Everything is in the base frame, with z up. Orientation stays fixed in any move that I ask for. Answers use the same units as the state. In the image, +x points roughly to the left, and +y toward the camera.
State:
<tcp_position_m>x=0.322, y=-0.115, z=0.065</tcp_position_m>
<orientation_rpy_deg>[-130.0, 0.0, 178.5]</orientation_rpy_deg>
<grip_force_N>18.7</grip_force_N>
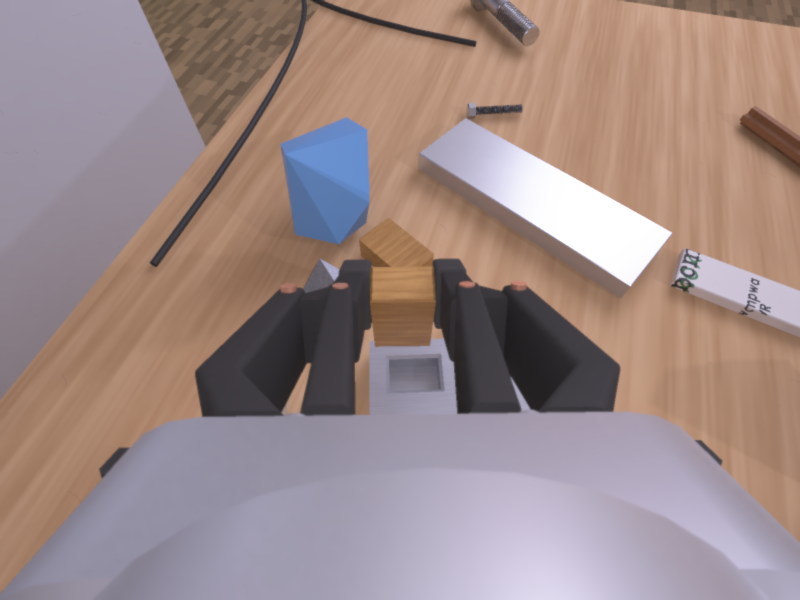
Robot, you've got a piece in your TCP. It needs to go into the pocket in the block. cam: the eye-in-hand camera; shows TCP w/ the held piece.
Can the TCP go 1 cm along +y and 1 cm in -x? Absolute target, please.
x=0.312, y=-0.105, z=0.065

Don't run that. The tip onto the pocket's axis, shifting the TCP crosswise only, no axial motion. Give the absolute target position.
x=0.317, y=-0.106, z=0.065
